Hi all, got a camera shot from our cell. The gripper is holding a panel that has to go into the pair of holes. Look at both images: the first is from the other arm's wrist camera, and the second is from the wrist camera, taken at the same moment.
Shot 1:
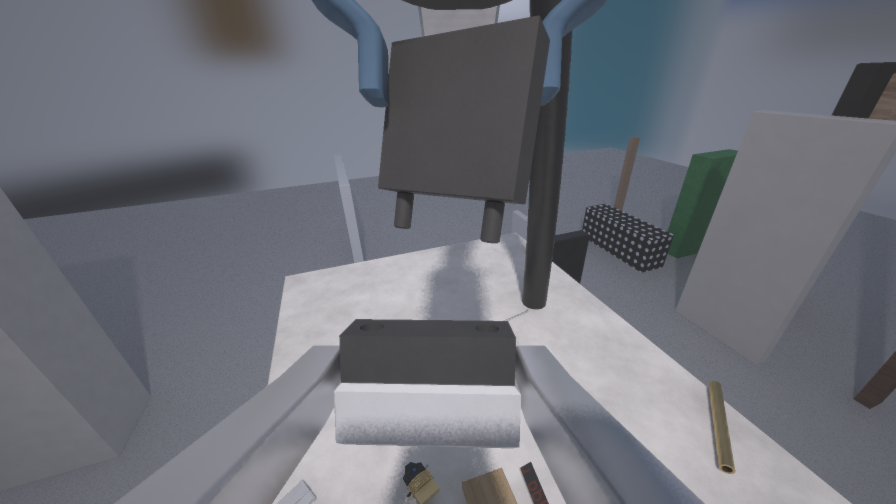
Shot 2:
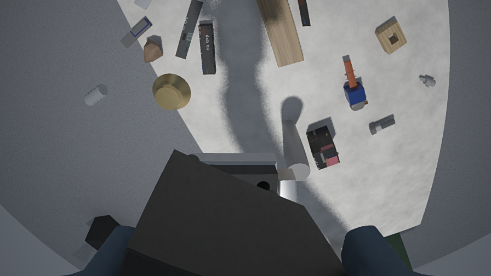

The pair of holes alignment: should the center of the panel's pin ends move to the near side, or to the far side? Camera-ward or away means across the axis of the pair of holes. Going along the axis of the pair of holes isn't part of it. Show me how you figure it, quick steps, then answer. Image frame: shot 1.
Shot 1: tip at (442, 234), pair of holes at (429, 327)
Shot 2: tip at (232, 179), pair of holes at (229, 187)
Let g be the gap along the axis, d the offset away from shot 1's camera, and s the offset to the right in shot 1
s ≈ 4.3 mm
In shot 1 it looks 30.8 mm out along the axis: 0.94 g + 0.33 d - 0.01 s = 30.8
In shot 2 it looks -3.2 mm out along the axis: 0.43 g - 0.88 d - 0.19 s = -3.2
Solving: g = 27.2 mm, d = 16.0 mm
So: Near side
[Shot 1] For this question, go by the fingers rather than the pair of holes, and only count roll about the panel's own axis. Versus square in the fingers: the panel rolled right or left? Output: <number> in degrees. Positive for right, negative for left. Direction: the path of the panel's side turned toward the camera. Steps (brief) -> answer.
Across its tip, its midline runs from (395, 227) to (498, 243)
Square in the fingers, that would run from (383, 227) to (501, 242)
So it's rolled about 28° left
So: -28
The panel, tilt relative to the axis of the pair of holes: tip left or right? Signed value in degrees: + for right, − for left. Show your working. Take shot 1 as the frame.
Tip at (442, 234)
50 mm back along its center line: (461, 81)
If it were straight, that would be at (442, 80)
The difference has a component of 18.3 px right
At about 3.09 px/mm, that's 18.3 / 3.09 = 5.9 mm
Its back end leans asin(5.9 / 50) = 7° that way, so its tip points left
So: -7
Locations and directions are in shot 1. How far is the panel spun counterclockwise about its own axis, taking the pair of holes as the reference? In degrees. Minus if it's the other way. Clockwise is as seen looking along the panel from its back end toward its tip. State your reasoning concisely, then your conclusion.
Across its tip, its midline runs from (395, 227) to (498, 243)
Matched to the pair of holes, that would run from (383, 227) to (501, 242)
So it's rolled about 28° clockwise
So: -28
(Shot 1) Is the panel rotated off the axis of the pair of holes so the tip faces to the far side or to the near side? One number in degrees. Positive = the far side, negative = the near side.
1
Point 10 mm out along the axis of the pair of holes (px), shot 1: (429, 295)
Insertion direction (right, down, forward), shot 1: [0.00, 0.99, 0.11]
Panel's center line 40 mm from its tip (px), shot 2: (244, 243)
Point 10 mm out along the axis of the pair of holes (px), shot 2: (228, 196)
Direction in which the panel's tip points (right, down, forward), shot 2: [-0.12, -0.25, 0.96]
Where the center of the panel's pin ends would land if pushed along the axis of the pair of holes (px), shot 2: (235, 157)
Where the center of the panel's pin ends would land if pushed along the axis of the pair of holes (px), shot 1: (442, 312)
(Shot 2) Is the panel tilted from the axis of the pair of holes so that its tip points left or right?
Left
